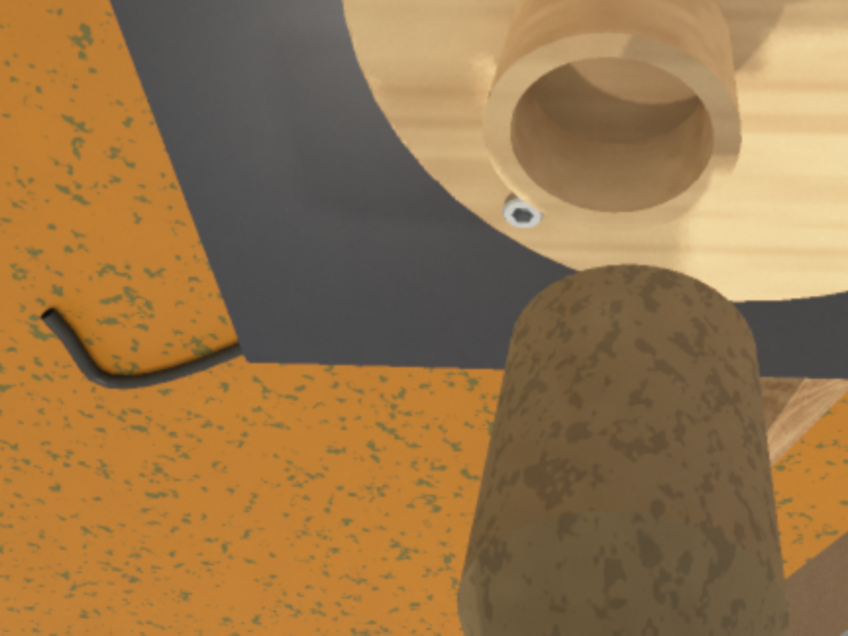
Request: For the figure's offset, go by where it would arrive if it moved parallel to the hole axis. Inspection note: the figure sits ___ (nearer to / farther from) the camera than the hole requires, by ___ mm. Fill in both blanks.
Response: Farther from, 5 mm
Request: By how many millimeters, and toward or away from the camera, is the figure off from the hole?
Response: 5 mm away from the camera.
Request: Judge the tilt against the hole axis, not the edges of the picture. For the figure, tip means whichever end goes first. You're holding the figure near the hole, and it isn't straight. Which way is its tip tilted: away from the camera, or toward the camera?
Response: away
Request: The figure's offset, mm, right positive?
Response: 3 mm
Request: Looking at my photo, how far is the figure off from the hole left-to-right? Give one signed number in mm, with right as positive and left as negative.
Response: +3 mm
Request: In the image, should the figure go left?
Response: Yes
